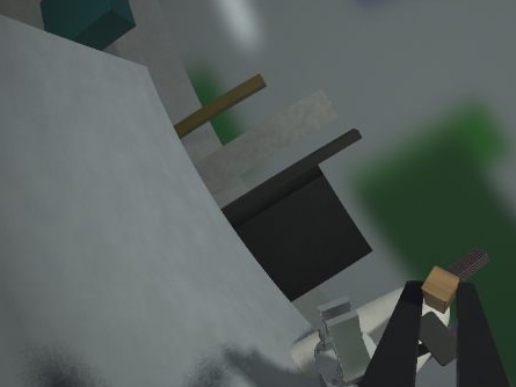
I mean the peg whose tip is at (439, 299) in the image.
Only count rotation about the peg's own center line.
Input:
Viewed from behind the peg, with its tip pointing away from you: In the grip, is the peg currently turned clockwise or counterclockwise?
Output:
clockwise
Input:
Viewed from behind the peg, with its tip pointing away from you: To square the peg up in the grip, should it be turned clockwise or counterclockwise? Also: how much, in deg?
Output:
27° counterclockwise
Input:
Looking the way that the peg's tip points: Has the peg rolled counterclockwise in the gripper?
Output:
no
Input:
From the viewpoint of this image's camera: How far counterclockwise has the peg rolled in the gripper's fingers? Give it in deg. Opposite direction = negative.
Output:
-27
